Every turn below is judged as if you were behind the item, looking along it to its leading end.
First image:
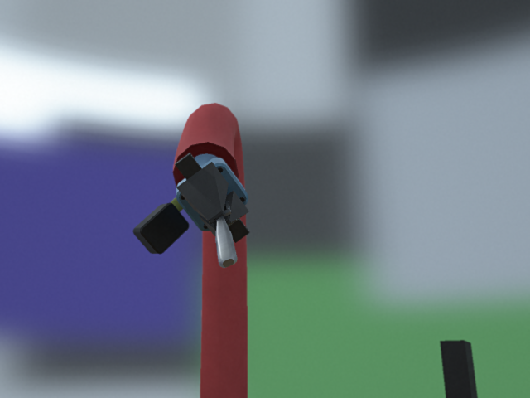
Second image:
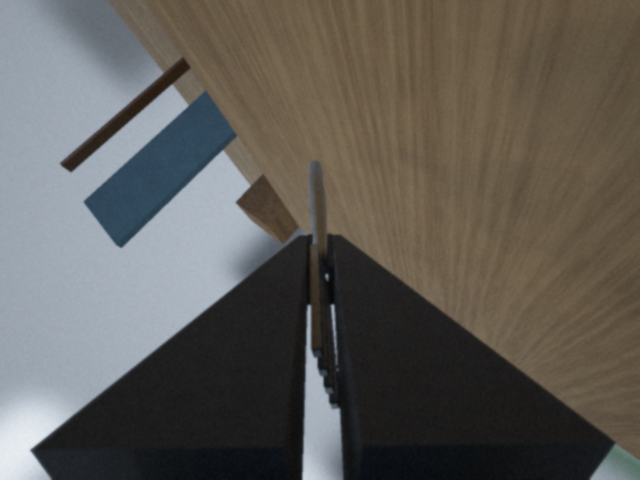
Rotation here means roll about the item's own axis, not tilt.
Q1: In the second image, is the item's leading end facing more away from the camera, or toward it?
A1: away

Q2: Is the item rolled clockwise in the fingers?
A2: no

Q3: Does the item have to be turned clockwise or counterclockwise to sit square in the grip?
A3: clockwise
